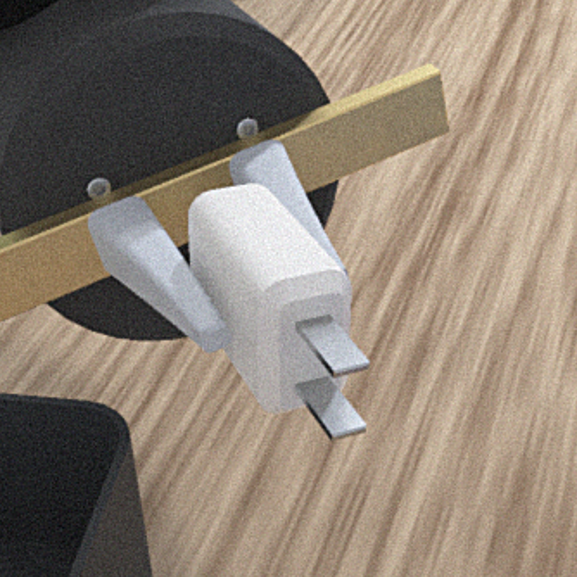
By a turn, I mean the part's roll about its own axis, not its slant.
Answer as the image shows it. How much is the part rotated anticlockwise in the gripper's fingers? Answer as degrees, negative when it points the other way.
-14

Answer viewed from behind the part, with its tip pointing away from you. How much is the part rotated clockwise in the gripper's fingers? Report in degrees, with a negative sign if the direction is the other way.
-14

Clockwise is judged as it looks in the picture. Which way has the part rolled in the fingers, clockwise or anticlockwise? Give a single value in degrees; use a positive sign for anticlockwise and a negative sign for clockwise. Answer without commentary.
-14
